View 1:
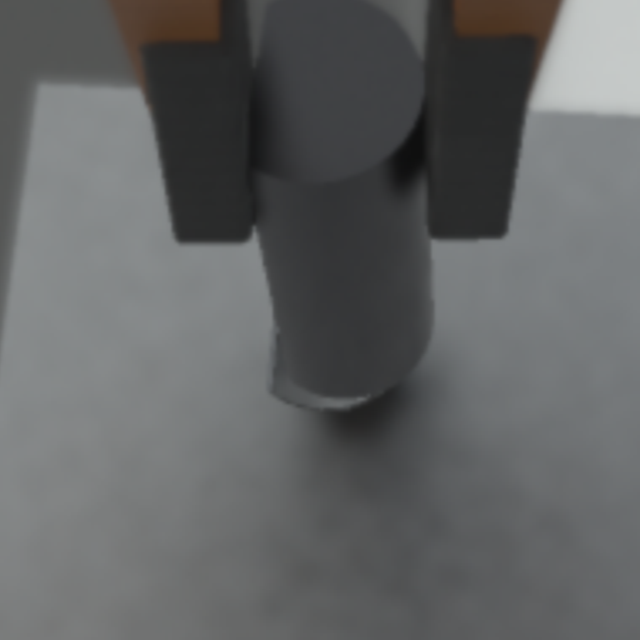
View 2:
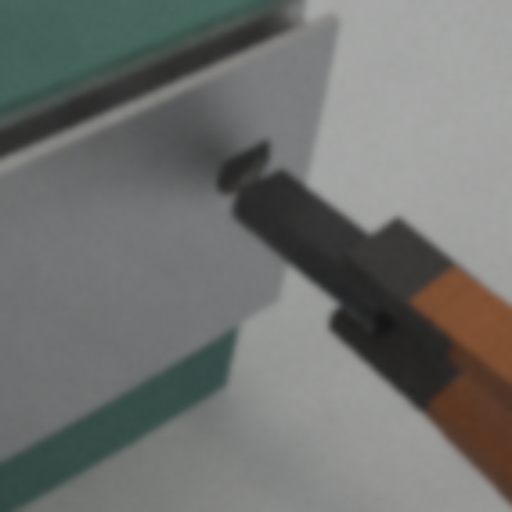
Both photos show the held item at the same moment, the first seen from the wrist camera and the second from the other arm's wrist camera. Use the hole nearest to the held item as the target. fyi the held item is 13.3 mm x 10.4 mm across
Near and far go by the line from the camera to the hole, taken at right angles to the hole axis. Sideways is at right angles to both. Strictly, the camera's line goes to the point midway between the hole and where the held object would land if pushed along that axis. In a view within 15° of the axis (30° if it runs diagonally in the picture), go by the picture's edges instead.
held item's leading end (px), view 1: (346, 318)
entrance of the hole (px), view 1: (326, 326)
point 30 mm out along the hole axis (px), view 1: (310, 149)
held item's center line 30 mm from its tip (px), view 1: (320, 129)
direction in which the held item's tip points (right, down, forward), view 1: [0.09, 0.33, 0.94]
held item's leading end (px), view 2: (257, 193)
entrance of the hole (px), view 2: (245, 166)
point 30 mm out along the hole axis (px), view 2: (360, 259)
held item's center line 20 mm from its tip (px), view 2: (335, 253)
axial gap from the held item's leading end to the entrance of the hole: 6 mm
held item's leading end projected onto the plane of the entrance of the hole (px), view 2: (237, 176)
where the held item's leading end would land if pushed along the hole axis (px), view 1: (348, 345)
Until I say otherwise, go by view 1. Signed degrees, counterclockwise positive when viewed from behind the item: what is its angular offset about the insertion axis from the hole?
-3
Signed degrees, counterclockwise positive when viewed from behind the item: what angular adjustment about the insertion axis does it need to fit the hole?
+3
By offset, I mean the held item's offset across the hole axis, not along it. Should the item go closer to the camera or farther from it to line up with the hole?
Farther
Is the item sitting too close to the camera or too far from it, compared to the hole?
Too close
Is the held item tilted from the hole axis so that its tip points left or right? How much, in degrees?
right, 2 deg
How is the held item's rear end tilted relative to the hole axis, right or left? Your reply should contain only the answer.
left
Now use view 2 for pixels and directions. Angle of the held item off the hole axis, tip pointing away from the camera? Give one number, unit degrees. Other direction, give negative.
1
